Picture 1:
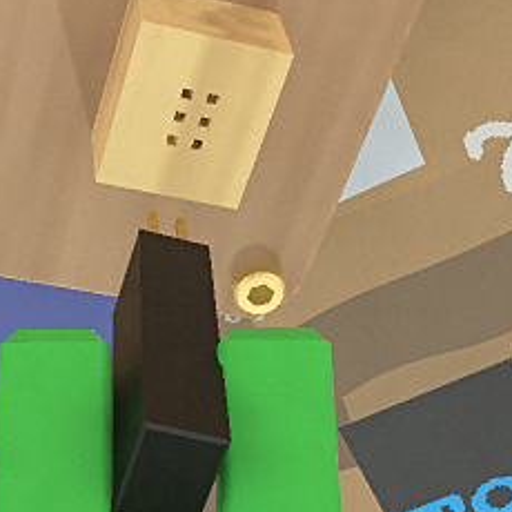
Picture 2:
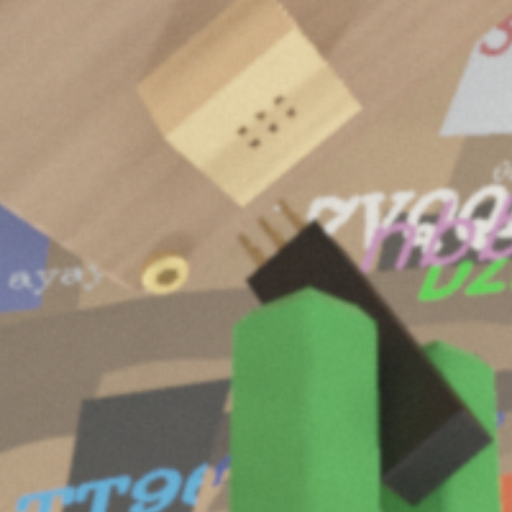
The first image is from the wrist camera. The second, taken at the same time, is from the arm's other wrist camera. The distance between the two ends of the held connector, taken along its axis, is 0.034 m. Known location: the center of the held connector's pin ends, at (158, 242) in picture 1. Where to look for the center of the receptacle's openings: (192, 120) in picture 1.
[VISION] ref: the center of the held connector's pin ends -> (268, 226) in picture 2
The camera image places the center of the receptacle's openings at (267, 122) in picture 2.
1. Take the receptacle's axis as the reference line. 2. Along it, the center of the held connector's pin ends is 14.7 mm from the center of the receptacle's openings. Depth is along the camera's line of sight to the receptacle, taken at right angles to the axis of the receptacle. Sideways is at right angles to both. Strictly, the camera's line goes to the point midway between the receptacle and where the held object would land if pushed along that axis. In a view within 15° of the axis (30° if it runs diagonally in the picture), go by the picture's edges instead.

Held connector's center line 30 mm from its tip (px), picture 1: (167, 447)
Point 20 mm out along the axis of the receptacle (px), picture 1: (218, 234)
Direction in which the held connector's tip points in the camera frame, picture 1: [-0.02, -0.56, 0.83]
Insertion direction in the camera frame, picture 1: [-0.08, -0.64, 0.77]
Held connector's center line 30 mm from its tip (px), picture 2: (415, 429)
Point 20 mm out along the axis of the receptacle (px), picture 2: (348, 243)
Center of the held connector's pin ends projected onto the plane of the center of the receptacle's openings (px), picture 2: (213, 137)
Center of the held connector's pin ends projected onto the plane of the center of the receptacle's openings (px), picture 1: (145, 159)

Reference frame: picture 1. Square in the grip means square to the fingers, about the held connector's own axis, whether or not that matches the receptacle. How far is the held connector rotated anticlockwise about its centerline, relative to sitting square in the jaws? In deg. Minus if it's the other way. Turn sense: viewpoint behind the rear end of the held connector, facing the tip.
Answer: -16

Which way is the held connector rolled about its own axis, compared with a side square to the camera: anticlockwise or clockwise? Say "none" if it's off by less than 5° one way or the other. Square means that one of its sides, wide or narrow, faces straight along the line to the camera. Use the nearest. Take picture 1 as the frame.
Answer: Clockwise

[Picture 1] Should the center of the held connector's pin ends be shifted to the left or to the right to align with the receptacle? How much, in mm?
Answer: Right, 5.2 mm

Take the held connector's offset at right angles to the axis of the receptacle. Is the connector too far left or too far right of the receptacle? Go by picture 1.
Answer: left

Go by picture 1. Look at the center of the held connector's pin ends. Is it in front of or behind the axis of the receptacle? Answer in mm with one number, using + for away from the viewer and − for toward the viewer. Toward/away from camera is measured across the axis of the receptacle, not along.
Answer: 3.2

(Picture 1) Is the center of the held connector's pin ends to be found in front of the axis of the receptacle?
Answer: No

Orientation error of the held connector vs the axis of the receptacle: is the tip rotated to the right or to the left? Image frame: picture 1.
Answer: Right

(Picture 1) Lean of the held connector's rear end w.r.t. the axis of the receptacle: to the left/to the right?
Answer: Left

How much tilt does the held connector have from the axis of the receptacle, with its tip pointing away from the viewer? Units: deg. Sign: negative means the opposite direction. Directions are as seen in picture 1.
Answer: 6

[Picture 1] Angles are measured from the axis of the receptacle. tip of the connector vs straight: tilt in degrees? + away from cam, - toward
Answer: +6°

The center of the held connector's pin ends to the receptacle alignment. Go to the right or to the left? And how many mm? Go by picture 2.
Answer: Right, 5.6 mm

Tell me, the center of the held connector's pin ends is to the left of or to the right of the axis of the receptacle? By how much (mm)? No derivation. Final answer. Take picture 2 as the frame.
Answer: Left, 5.6 mm

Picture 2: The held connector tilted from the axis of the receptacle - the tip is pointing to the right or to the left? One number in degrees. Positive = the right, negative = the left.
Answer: -3

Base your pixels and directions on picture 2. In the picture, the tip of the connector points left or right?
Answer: left
